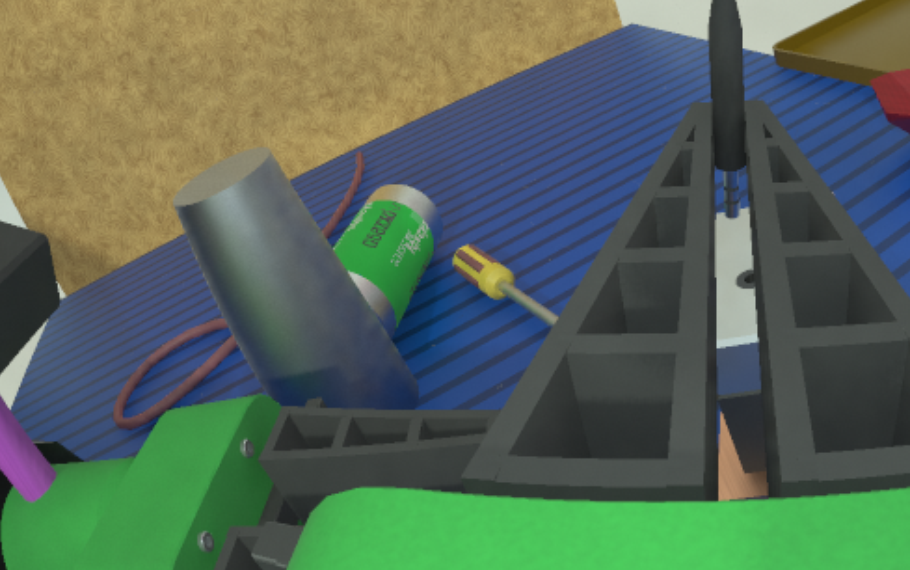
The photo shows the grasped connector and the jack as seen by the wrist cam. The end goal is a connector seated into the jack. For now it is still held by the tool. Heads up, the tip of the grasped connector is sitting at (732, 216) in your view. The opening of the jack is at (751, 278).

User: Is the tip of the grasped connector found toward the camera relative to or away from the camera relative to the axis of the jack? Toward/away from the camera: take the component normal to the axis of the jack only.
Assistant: toward
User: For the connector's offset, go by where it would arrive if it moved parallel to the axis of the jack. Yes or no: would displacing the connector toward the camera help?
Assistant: No
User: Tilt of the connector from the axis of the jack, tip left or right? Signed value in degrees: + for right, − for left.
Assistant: -11
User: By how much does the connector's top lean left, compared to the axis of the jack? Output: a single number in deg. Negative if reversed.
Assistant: -11
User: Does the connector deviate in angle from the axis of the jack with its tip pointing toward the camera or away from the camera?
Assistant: away
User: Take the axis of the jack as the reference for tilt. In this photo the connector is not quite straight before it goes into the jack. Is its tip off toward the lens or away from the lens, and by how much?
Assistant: Away from the lens, 2°
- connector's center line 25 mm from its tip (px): (728, 119)
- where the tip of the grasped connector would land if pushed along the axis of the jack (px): (754, 297)
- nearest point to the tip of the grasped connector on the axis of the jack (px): (729, 199)
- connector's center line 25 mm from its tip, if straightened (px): (706, 121)
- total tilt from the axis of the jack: 11 degrees
